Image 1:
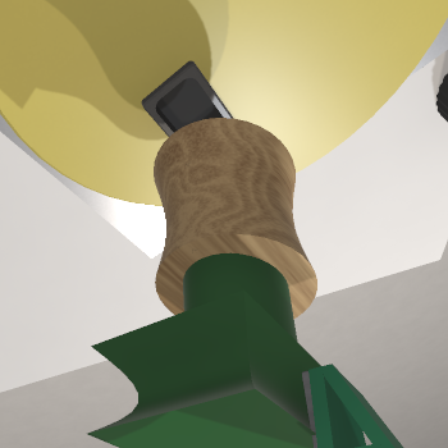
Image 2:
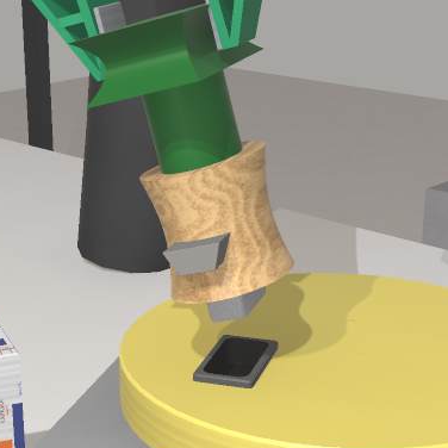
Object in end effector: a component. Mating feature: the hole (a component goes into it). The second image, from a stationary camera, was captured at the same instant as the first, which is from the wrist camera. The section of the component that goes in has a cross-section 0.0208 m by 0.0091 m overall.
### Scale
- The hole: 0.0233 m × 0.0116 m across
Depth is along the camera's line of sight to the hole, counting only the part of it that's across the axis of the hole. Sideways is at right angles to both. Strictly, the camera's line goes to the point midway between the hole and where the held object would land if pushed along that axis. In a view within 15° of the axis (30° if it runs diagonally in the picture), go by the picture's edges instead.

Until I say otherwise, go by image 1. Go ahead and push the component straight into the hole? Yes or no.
No. Swing the component's tail end 15.5 degrees right, pivoting on its tip. Move the component 1 mm left and 2 mm towards the camera. Then guide it straight in.
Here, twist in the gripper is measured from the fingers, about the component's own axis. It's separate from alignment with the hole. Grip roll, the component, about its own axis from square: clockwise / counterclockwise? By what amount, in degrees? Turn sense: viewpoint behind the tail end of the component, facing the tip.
0.0 degrees
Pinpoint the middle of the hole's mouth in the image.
(196, 122)
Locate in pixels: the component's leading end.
(222, 157)
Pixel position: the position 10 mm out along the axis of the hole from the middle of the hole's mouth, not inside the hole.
(209, 146)
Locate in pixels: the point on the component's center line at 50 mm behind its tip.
(242, 348)
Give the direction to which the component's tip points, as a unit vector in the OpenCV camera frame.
[0.00, -0.86, 0.52]
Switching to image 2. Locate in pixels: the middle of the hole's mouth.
(236, 356)
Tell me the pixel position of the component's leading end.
(239, 307)
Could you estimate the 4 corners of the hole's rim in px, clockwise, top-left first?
(227, 336), (270, 342), (246, 378), (200, 372)
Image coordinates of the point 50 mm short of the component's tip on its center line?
(188, 106)
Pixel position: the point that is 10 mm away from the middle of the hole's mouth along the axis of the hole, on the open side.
(237, 319)
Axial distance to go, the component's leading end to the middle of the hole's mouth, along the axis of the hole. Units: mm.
14 mm
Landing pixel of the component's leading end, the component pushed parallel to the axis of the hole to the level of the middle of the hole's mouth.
(239, 359)
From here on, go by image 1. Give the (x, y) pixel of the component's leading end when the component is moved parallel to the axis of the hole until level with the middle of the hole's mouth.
(204, 124)
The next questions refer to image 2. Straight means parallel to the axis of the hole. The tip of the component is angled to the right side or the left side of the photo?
It is angled to the right side.
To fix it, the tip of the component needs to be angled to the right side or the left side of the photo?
It needs to be angled to the left side.
